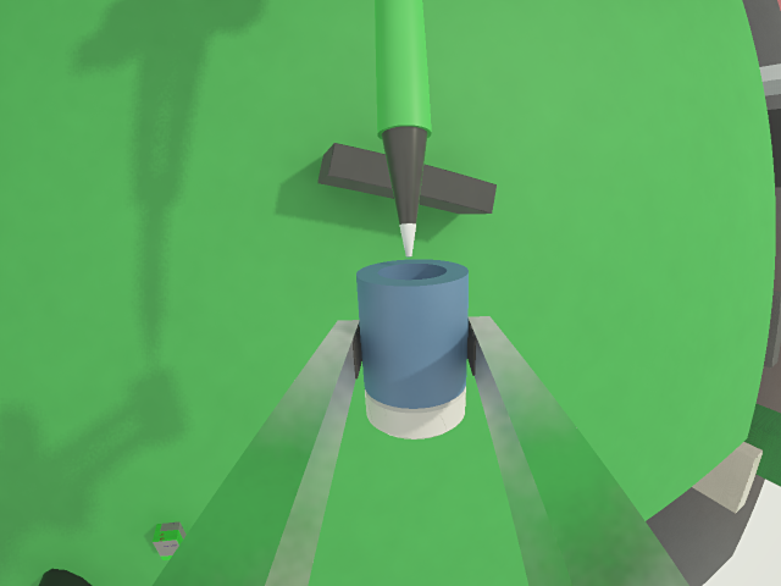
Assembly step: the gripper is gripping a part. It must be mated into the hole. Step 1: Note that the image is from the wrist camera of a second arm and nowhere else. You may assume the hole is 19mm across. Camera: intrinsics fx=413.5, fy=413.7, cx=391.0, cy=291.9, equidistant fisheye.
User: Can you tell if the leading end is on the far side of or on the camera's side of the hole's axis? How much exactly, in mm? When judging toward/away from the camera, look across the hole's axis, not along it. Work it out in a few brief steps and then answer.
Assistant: Leading end at [408, 256], hole at [412, 271]
Gap along the axis ≈ 2.9 mm
Pushed straight in, it lands at [409, 266]
Its miss has a component of 4.7 px away from the camera
Scale that way ≈ 0.82 px/mm
Offset = 4.7 / 0.82 = 5.7 mm
=> far side, 5.7 mm
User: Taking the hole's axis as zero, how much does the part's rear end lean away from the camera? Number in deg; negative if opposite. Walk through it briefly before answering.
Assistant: If it were straight, the part would be seen about 78° from end-on
It's seen about 93° from end-on
Its rear end leans 93 - 78 = 15° away from the camera, so its leading end points towards the camera
=> 15
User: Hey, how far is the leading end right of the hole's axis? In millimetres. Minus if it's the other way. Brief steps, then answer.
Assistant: Leading end at [408, 256], hole at [412, 271]
Gap along the axis ≈ 2.9 mm
Pushed straight in, it lands at [409, 266]
Its miss has a component of 3.0 px left
Scale that way ≈ 3.56 px/mm
Offset = 3.0 / 3.56 = 0.8 mm
=> -0.8
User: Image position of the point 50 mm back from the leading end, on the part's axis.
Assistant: [402, 95]
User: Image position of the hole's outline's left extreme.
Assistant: [378, 272]
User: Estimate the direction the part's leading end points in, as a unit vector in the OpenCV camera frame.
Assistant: [0.03, 1.00, 0.03]
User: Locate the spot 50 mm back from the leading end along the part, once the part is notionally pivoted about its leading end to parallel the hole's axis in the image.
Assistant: [401, 80]
